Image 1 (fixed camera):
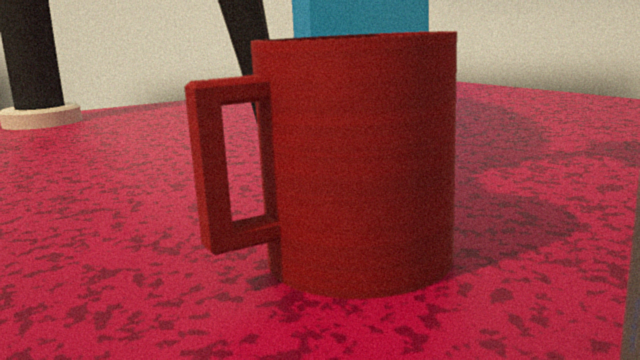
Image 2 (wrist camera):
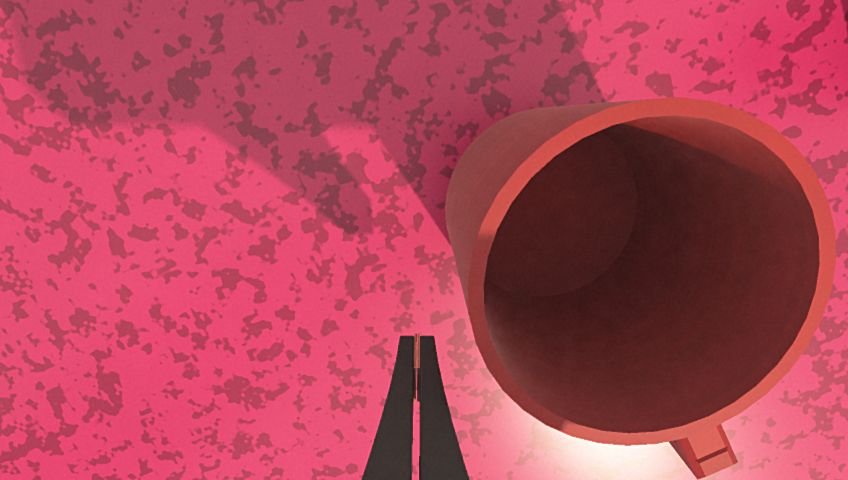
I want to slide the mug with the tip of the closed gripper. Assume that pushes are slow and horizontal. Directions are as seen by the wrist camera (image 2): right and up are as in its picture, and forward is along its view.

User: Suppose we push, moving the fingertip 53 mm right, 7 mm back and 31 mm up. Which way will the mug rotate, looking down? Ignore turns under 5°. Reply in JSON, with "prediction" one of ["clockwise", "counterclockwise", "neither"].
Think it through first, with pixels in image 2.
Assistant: The push goes from (416, 349) to (586, 257).
In image 2, it goes mostly right.
The center of mass is at (581, 247). Projected to the push's height, it's at (590, 254).
The push's line passes through the center of mass.
Pushing right, through the center of mass, slides it with almost no turn.
Answer: {"prediction": "neither"}
